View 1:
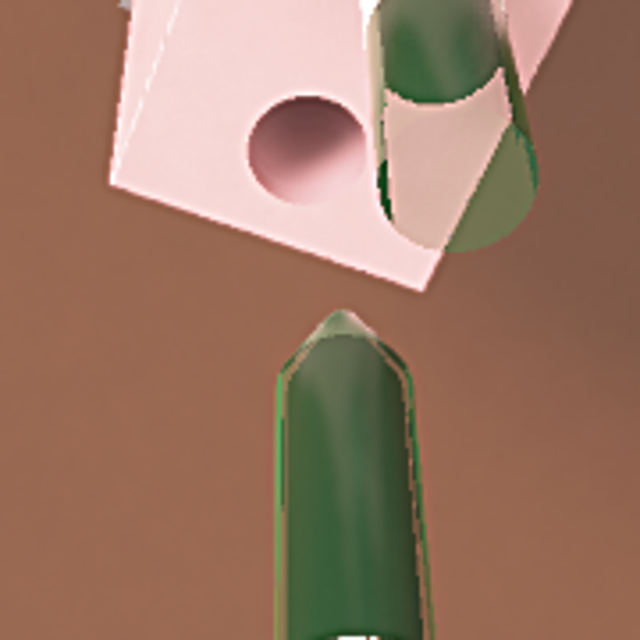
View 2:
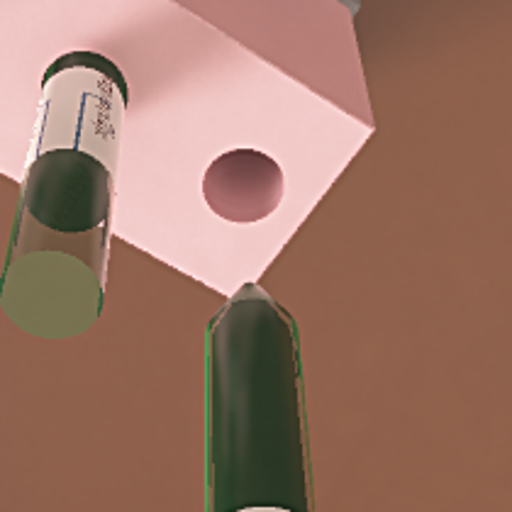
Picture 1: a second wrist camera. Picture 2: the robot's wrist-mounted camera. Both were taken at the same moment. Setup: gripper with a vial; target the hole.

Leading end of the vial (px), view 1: [341, 323]
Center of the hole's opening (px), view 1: [307, 151]
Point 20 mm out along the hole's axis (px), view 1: [310, 237]
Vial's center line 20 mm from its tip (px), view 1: [346, 438]
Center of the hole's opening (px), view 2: [243, 186]
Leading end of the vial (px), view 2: [249, 291]
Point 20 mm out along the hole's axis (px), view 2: [246, 245]
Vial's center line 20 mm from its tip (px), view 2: [253, 370]
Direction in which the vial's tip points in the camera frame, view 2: [-0.01, -0.67, 0.75]
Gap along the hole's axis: 38.5 mm
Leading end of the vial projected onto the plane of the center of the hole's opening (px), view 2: [244, 170]
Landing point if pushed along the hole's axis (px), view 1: [332, 147]

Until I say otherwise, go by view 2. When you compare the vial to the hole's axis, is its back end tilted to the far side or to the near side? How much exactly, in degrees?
0.3° to the far side

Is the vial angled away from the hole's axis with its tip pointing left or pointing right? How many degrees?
0.1° left

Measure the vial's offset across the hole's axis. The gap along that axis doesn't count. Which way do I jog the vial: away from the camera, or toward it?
away

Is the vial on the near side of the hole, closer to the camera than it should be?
Yes
